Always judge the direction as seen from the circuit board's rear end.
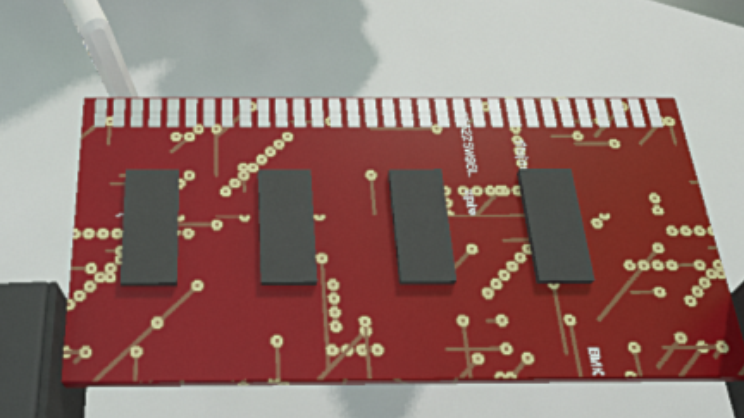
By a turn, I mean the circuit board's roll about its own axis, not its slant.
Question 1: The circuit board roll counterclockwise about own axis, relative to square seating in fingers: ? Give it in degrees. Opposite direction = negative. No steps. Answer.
-5

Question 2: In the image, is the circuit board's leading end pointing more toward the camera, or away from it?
Away
